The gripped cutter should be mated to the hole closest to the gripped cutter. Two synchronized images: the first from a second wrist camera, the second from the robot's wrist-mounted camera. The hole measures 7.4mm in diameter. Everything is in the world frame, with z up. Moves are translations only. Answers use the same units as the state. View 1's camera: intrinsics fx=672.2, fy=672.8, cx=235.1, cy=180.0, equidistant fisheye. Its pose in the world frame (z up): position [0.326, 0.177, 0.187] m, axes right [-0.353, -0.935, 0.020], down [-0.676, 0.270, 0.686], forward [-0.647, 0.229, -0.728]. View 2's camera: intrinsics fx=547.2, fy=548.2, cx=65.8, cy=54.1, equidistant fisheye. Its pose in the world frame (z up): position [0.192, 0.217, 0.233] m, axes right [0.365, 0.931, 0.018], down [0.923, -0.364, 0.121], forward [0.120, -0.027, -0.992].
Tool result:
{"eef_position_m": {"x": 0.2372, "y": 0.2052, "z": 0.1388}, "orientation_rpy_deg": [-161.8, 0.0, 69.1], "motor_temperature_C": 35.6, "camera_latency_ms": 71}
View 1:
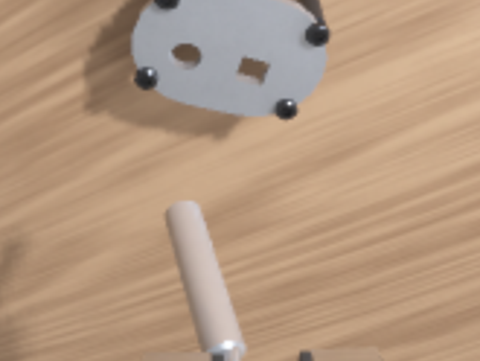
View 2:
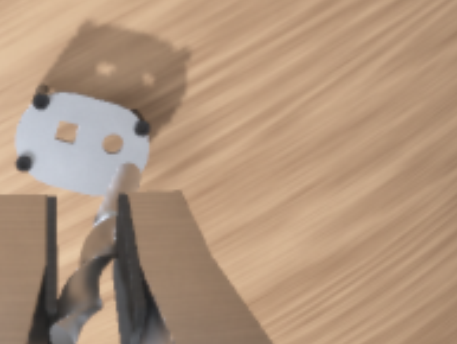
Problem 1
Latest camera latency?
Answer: 71 ms

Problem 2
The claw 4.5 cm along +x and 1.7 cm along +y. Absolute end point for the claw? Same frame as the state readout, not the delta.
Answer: {"x": 0.2822, "y": 0.2222, "z": 0.1388}

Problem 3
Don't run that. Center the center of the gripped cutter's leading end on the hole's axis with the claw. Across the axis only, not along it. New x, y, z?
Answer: {"x": 0.2422, "y": 0.2039, "z": 0.1388}
